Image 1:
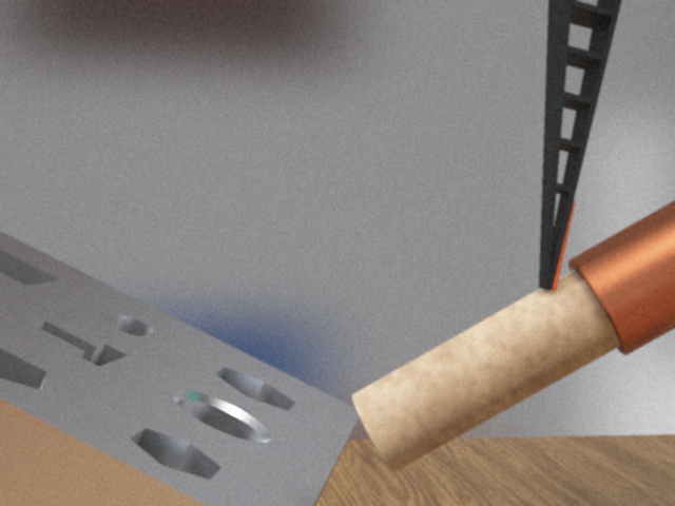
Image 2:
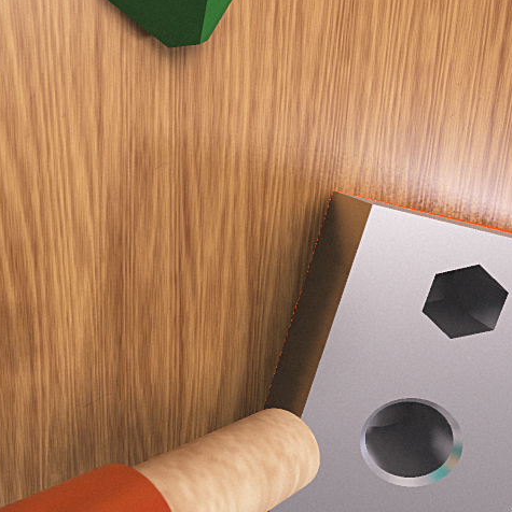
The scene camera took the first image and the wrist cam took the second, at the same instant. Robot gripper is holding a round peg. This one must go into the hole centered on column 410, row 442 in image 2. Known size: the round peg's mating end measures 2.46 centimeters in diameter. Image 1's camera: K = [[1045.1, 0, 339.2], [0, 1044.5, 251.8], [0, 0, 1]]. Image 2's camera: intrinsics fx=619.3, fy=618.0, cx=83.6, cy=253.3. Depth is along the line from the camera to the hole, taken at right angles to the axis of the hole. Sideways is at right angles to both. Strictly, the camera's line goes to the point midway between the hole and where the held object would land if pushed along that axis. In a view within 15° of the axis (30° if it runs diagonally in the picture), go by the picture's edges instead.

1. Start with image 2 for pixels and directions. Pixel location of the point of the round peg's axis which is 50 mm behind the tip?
(184, 501)
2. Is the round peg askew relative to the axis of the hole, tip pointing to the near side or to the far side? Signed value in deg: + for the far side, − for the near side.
22
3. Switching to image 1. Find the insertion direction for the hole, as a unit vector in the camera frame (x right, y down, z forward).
[-0.43, 0.90, 0.08]
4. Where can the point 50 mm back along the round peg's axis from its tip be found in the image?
(529, 345)
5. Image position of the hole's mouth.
(222, 415)
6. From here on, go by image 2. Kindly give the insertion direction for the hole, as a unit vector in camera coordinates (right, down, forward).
[0.19, -0.17, 0.97]
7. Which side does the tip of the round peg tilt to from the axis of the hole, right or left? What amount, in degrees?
right, 28°
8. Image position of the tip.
(280, 448)
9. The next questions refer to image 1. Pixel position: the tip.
(374, 432)
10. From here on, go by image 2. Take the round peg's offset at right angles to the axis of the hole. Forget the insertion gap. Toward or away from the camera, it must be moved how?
Away from the camera
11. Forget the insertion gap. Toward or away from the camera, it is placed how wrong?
Too much toward the camera
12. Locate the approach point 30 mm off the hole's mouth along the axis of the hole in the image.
(446, 495)
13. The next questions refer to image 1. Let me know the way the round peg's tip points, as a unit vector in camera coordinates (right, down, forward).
[-0.86, 0.50, 0.07]
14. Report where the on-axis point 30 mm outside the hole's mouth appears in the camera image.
(268, 319)
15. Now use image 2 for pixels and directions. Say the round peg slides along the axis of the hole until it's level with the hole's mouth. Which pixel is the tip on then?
(276, 429)
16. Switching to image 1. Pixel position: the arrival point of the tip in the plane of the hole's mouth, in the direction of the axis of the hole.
(354, 473)
